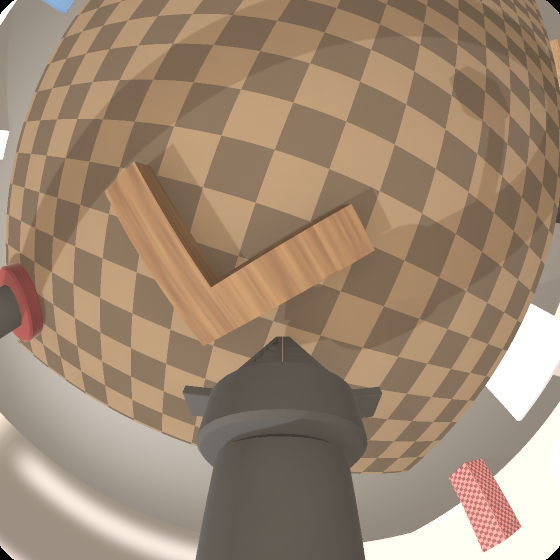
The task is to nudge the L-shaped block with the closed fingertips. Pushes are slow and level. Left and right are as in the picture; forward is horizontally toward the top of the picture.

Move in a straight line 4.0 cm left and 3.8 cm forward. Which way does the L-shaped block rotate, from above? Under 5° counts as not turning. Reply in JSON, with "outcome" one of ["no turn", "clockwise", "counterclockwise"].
{"outcome": "clockwise"}
